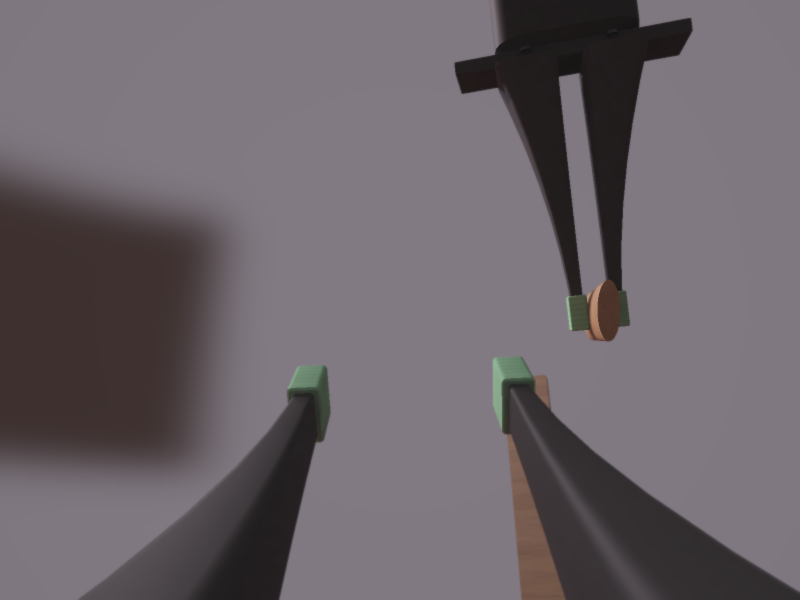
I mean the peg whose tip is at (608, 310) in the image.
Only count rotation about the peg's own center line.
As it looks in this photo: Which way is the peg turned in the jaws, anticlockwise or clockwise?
clockwise
